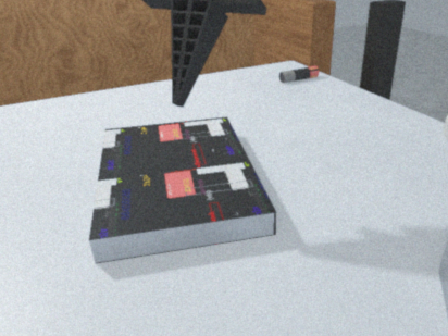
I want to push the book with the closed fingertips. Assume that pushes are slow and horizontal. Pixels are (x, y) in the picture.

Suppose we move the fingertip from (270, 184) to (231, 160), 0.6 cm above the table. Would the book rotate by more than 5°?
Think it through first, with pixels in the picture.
In the picture, it goes mostly left.
The center of mass is at (176, 173). Projected to the push's height, it's at (177, 178).
The push's line passes above the center of mass.
Pushing left, above the center of mass, turns it counterclockwise.
Answer: Yes
